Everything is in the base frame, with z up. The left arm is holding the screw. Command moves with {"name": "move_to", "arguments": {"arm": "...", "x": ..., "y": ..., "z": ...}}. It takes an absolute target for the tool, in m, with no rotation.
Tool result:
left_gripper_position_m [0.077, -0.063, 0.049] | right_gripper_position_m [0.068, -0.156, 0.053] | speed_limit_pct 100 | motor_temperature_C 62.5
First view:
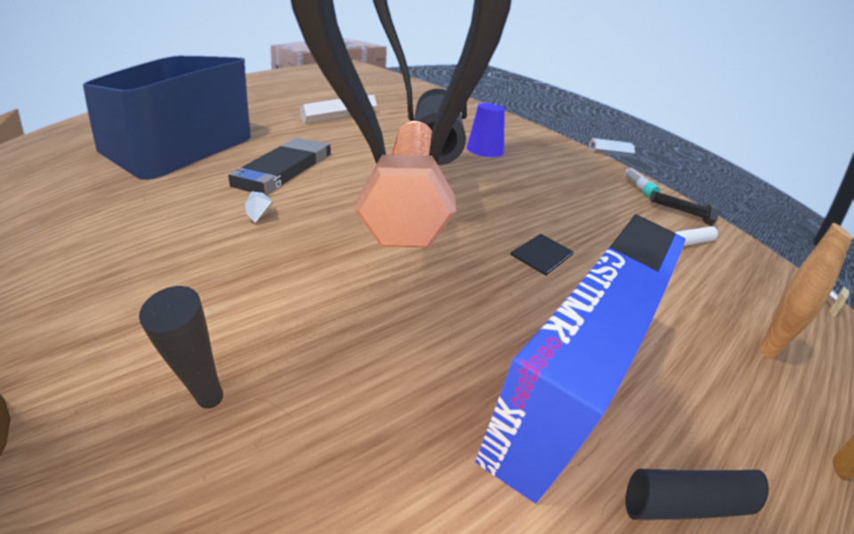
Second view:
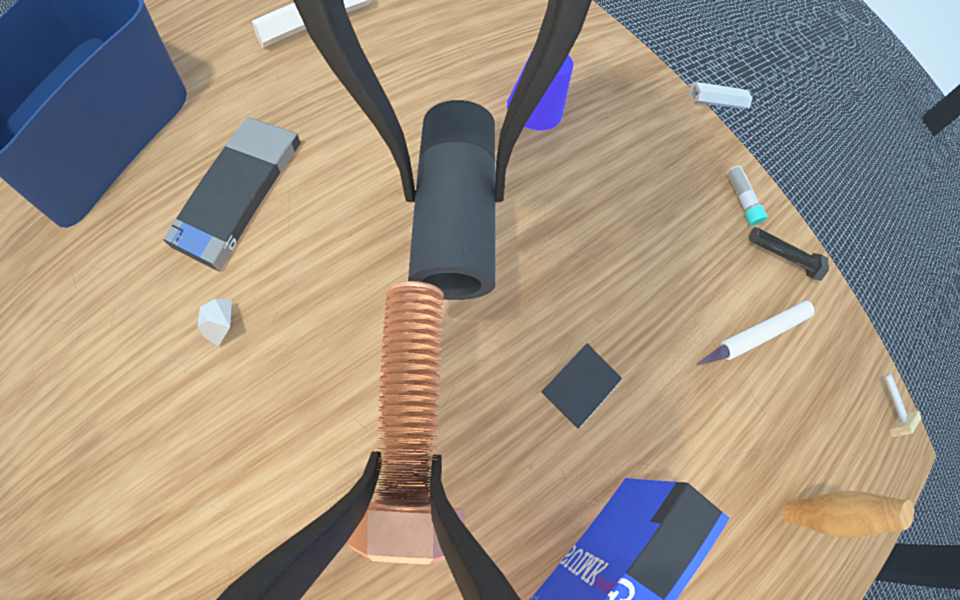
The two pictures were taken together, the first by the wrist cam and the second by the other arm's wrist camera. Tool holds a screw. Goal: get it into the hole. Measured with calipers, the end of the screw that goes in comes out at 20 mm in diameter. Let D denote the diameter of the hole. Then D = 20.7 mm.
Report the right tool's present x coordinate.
0.068
